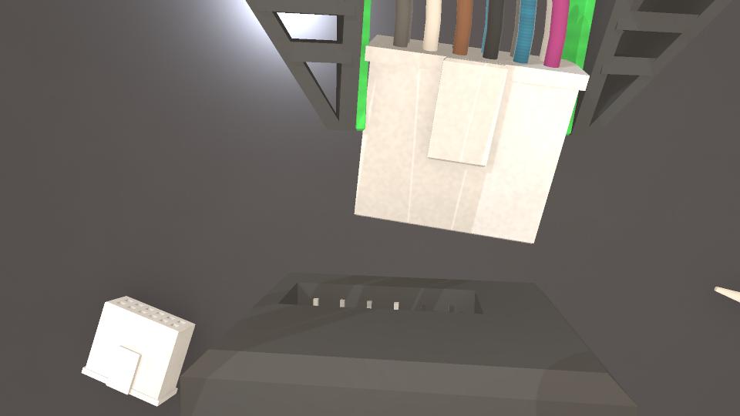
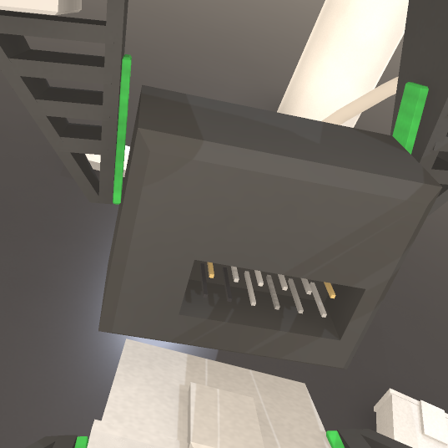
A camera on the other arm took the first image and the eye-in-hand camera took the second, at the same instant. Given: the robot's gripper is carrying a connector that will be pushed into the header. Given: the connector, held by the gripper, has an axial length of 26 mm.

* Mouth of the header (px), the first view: [381, 296]
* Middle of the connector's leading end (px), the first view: [443, 214]
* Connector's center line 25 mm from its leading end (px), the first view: [472, 61]
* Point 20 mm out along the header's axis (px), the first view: [384, 162]
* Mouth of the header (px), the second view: [270, 302]
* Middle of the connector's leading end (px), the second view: [206, 391]
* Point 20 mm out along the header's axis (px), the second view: [296, 397]
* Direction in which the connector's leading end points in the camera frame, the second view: [0.06, -0.18, 0.98]
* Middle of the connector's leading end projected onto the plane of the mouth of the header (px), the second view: [201, 341]
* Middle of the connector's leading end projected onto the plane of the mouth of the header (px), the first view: [440, 280]
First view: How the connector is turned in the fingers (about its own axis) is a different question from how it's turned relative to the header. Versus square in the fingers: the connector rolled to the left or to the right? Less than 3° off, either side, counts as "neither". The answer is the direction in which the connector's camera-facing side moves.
Left
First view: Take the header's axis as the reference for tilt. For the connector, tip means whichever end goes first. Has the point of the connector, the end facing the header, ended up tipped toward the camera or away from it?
Away from it
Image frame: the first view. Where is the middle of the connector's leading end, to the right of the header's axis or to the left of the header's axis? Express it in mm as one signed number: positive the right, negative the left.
9.2
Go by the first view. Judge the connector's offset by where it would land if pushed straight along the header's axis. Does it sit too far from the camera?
Yes.
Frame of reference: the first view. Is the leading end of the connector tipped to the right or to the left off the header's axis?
Left
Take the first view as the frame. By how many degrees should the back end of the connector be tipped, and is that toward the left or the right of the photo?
7°, toward the left.
